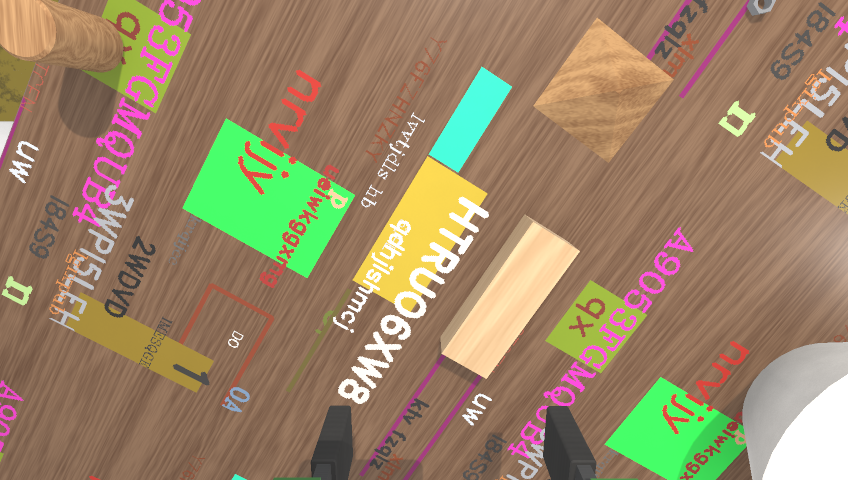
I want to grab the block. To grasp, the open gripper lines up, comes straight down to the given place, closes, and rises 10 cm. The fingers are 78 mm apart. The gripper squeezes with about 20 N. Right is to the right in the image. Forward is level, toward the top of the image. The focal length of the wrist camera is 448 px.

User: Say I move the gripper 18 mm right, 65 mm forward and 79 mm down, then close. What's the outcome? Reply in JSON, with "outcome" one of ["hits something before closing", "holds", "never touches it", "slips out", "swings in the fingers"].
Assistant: {"outcome": "hits something before closing"}

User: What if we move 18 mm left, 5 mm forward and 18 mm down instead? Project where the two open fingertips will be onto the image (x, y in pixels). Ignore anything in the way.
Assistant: (318, 394) and (494, 394)

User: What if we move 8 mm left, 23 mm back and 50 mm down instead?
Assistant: (353, 406) and (501, 406)
